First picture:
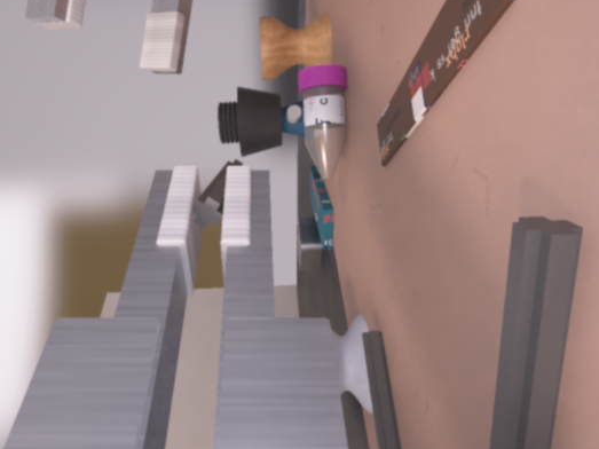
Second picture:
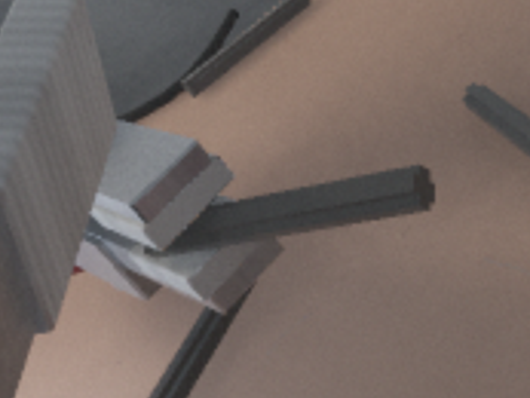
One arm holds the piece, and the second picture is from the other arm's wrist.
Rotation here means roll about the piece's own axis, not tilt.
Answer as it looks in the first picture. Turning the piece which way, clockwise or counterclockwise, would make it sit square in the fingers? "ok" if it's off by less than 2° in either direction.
counterclockwise
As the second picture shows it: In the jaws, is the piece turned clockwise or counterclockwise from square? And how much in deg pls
30° counterclockwise
